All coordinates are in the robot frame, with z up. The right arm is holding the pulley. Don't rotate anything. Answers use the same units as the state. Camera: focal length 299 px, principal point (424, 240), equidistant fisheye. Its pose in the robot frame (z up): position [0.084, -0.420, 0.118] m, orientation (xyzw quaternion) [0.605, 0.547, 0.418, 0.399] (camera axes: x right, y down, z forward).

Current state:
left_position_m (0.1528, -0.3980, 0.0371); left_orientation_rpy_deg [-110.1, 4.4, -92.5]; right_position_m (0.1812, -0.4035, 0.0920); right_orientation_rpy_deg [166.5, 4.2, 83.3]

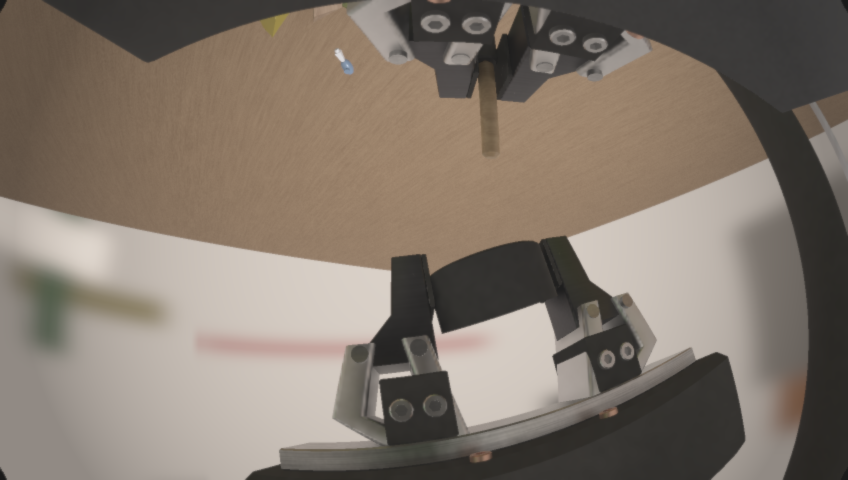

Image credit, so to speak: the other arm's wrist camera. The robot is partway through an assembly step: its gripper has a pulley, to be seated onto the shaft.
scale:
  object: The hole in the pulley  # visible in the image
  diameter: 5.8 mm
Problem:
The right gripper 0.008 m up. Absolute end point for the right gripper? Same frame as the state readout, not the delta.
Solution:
(0.1812, -0.4035, 0.1000)
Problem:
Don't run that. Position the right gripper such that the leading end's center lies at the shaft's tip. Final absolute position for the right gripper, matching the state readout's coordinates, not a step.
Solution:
(0.1599, -0.4001, 0.0661)
